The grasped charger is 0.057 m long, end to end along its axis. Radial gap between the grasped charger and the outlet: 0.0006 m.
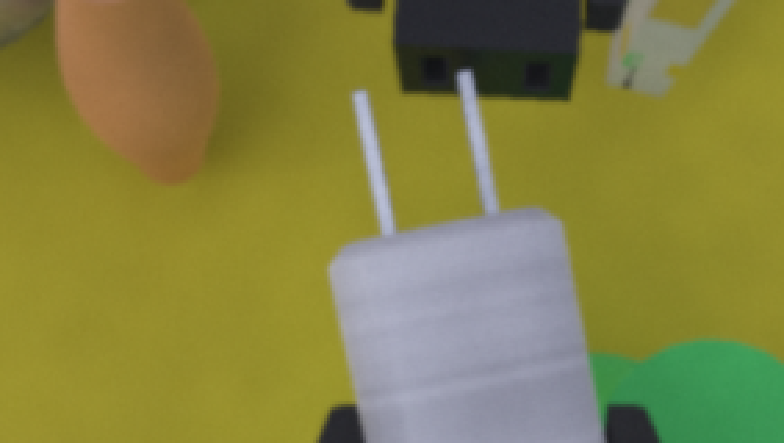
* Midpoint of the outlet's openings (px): (486, 74)
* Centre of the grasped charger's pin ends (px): (412, 85)
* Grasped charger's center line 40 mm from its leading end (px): (478, 405)
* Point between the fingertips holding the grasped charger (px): (488, 423)
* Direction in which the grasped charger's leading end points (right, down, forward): [-0.20, -0.98, -0.09]
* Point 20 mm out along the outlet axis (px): (479, 232)
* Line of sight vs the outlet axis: 66.0 deg
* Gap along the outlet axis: 2.4 mm
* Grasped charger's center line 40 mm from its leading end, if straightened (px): (396, 411)
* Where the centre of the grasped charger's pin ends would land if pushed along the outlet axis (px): (413, 66)
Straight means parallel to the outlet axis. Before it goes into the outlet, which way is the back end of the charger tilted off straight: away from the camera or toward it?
The back end is tilted 9.8° away from the camera.
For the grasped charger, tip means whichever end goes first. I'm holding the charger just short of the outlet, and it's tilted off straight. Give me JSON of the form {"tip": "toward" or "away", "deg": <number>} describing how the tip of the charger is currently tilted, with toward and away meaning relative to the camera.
{"tip": "toward", "deg": 9.8}
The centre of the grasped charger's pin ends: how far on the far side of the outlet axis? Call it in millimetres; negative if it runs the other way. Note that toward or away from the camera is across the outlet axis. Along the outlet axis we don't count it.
-0.9
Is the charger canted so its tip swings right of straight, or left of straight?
Left
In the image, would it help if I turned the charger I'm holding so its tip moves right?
Yes
